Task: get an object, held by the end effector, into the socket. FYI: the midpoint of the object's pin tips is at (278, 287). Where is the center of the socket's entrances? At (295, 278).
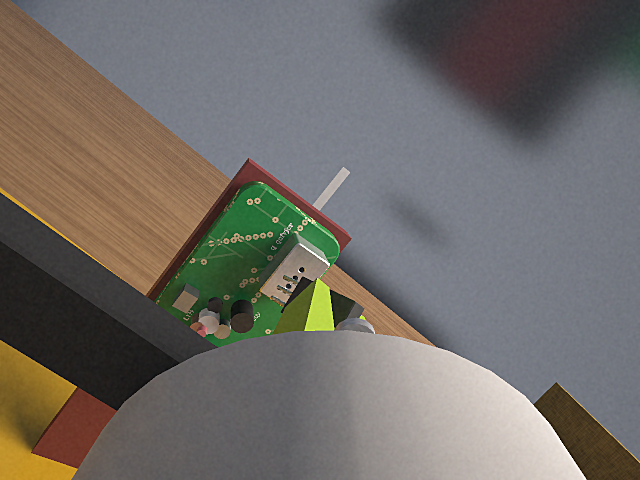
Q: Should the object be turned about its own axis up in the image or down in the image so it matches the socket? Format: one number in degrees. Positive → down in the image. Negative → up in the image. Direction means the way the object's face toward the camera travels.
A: +4
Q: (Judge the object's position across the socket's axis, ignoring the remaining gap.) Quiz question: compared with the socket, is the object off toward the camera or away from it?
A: Toward it
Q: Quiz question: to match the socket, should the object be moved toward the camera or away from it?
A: Away from it
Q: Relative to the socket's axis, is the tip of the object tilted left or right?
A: left
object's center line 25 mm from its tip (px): (332, 317)
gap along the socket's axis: 8.0 mm
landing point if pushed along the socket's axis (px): (276, 275)
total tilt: 28°
